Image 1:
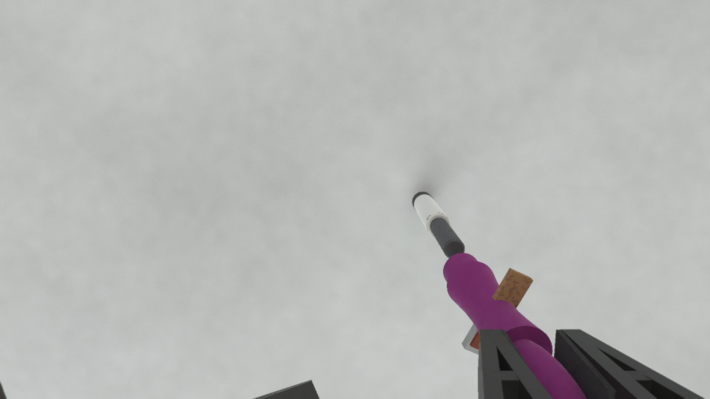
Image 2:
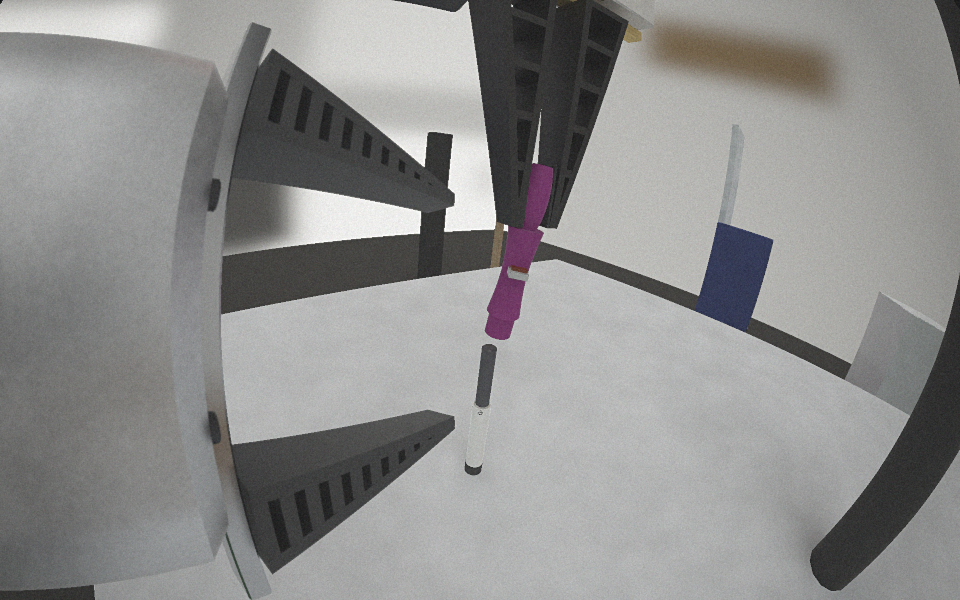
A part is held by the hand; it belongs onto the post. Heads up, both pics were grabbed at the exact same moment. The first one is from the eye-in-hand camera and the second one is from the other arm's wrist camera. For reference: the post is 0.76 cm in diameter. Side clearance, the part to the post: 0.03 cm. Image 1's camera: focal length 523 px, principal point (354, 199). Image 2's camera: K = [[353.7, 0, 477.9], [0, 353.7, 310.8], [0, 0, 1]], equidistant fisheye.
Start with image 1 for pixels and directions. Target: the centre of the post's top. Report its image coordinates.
(454, 249)
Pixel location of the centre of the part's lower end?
(460, 269)
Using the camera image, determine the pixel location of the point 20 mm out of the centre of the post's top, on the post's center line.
(466, 267)
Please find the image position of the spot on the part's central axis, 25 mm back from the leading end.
(485, 304)
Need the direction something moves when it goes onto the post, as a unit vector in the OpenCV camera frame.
[0.00, -0.18, 0.98]
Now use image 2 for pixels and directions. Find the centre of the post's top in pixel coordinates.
(489, 346)
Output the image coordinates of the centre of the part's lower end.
(497, 333)
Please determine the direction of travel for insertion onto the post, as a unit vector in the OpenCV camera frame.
[-0.10, 0.92, 0.39]
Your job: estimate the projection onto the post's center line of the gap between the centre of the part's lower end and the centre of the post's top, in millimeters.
9.4
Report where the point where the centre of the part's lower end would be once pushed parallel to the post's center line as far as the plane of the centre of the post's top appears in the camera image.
(494, 350)
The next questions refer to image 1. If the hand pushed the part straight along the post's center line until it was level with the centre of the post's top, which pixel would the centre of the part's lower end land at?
(455, 261)
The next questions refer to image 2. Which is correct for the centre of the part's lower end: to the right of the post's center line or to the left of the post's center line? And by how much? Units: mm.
2.8 mm right
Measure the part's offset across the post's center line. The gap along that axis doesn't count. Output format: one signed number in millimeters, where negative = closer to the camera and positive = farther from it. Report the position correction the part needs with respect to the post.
3.3
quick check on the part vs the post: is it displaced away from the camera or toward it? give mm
toward the camera, 3.3 mm
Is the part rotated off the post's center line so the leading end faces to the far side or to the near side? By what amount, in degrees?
1° to the far side
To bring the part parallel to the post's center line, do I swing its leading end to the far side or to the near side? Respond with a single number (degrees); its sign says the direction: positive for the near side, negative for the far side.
1
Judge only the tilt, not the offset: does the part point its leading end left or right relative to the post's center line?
Left
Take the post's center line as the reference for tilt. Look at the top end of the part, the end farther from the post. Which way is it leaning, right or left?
Right
